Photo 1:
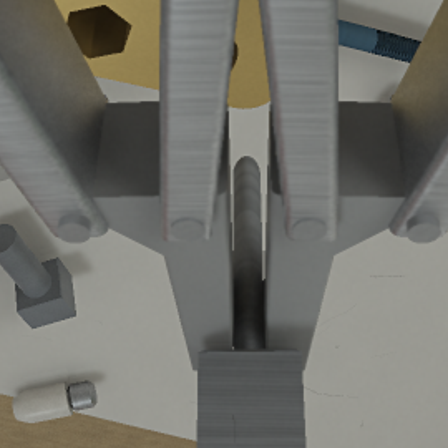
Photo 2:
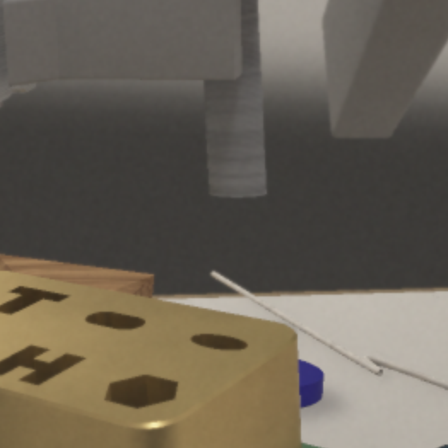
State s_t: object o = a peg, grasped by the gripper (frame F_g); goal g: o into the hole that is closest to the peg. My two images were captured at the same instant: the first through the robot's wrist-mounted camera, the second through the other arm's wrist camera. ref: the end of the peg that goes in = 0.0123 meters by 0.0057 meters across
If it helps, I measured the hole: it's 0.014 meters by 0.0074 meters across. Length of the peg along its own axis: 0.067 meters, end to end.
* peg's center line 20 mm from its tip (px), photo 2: (233, 101)
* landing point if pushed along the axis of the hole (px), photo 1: (244, 75)
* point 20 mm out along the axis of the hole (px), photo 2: (213, 254)
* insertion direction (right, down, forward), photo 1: [-0.01, -0.90, 0.43]
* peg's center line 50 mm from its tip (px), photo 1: (250, 391)
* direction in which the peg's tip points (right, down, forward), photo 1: [-0.01, -0.90, 0.43]
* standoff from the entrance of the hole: 0.032 m

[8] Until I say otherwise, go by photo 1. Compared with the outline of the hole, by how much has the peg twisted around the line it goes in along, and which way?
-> Anticlockwise, 20°.

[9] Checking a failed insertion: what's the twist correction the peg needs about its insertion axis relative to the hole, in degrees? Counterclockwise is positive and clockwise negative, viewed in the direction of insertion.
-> -20°
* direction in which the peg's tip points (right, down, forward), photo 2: [0.08, 0.96, 0.27]
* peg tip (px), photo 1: (246, 176)
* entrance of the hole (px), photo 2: (218, 342)

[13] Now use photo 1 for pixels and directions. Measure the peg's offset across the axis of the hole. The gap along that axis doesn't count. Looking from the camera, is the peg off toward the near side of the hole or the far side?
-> Far side
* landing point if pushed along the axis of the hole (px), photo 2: (244, 332)
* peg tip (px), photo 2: (237, 193)

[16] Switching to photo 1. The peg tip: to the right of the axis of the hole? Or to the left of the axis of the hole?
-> right

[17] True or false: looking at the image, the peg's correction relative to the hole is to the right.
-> False
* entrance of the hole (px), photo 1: (219, 60)
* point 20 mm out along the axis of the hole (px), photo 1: (218, 120)

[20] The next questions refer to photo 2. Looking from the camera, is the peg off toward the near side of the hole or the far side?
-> Far side

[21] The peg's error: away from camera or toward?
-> Away from the camera.
